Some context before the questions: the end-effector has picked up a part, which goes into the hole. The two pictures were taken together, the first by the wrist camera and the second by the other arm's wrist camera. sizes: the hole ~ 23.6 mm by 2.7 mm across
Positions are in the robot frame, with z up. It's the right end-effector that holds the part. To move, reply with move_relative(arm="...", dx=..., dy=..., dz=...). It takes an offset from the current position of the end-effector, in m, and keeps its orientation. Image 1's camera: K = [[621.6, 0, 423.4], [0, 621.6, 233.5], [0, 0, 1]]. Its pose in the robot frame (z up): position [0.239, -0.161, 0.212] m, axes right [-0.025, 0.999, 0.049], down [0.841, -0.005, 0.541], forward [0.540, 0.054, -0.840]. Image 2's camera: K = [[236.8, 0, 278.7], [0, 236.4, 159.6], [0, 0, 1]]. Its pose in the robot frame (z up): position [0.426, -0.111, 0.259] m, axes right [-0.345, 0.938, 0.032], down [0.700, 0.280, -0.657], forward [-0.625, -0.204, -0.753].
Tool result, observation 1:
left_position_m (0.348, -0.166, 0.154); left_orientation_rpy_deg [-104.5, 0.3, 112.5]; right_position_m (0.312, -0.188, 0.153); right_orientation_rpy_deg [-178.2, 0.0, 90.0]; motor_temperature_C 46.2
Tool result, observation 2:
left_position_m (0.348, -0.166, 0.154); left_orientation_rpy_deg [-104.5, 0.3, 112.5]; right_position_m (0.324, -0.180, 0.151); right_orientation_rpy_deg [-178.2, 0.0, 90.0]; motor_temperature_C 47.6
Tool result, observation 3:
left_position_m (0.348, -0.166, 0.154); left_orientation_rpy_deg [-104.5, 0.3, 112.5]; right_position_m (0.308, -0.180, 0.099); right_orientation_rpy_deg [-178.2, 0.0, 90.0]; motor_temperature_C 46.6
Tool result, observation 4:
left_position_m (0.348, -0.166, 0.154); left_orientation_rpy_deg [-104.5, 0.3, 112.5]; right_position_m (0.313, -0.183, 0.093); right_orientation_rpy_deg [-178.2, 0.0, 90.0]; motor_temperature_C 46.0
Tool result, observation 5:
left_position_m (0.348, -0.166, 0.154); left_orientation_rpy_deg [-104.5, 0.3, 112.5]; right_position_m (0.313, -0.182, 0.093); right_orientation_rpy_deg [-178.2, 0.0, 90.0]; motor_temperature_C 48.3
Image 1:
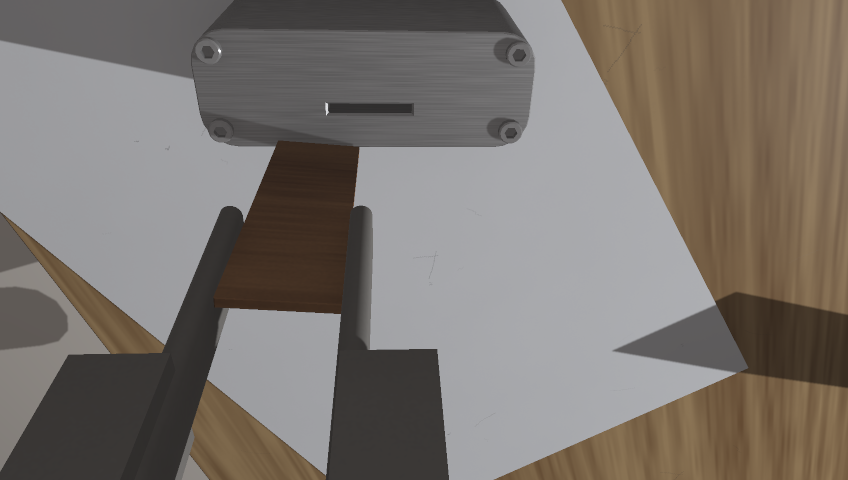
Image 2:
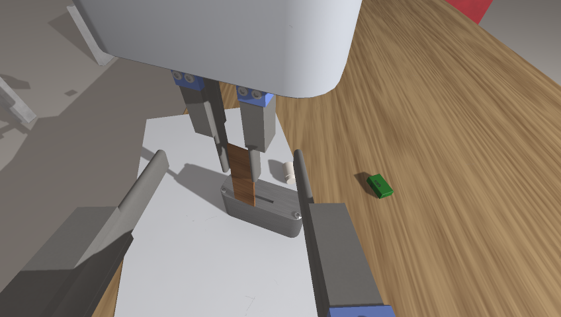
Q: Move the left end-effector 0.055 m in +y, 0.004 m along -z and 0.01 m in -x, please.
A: move_relative(arm="left", dx=-0.010, dy=0.055, dz=-0.004)
